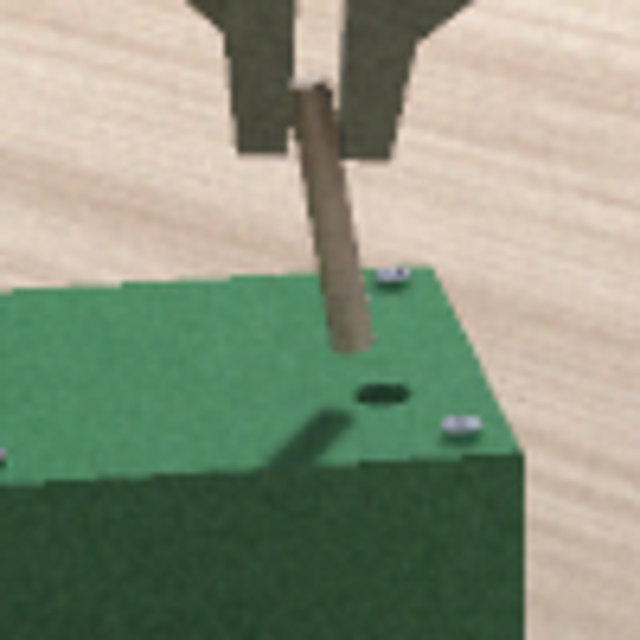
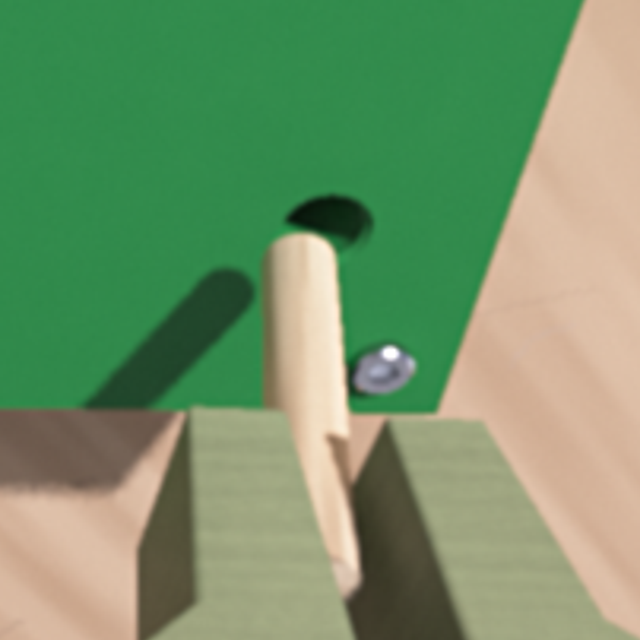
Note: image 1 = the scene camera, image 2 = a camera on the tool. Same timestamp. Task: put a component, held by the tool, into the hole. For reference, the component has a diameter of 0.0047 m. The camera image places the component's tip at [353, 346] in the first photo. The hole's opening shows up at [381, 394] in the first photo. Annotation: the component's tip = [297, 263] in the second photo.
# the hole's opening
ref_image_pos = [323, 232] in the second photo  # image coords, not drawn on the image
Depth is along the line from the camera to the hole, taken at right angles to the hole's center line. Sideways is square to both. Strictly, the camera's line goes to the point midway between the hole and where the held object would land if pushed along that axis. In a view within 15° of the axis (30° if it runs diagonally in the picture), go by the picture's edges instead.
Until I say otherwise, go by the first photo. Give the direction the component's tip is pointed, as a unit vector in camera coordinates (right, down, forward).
[0.18, 0.96, 0.20]
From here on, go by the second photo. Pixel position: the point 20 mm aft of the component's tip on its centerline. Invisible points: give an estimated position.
[307, 458]
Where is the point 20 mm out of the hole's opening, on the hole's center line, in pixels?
[378, 430]
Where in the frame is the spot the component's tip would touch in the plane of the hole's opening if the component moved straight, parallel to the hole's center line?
[286, 217]
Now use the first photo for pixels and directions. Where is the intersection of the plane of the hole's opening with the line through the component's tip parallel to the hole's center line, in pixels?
[353, 391]
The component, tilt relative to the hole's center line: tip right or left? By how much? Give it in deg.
Right, 8.2°
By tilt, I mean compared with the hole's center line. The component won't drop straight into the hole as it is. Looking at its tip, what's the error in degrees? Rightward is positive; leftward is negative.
+8.2°
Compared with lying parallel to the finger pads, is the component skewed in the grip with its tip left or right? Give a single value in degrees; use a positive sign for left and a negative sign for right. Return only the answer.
-12.3
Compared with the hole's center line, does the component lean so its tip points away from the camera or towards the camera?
Towards
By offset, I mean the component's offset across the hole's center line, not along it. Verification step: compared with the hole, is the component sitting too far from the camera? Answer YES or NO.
YES
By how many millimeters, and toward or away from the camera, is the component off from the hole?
0.9 mm away from the camera.
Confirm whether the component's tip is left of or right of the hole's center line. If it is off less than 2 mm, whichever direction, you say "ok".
Left
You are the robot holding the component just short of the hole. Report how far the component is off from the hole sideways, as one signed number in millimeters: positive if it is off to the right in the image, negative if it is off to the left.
-2.9 mm
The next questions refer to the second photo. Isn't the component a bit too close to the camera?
Yes
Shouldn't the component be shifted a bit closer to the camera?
No
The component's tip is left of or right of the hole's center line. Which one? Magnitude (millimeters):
Left, 2.1 mm
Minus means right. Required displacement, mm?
-2.1 mm
